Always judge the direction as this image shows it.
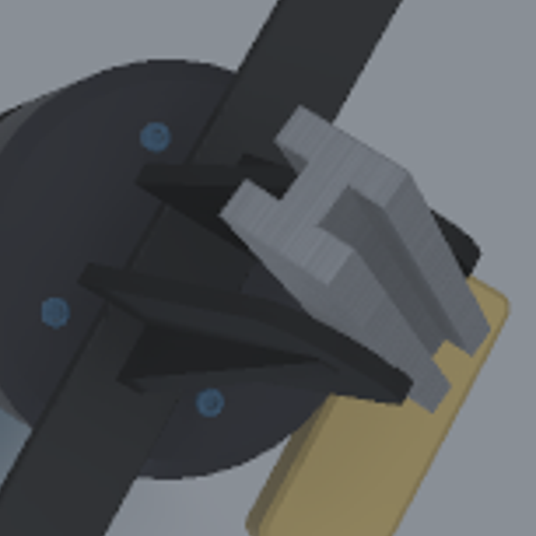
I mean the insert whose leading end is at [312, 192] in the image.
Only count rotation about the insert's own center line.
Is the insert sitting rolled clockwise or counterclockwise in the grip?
Clockwise
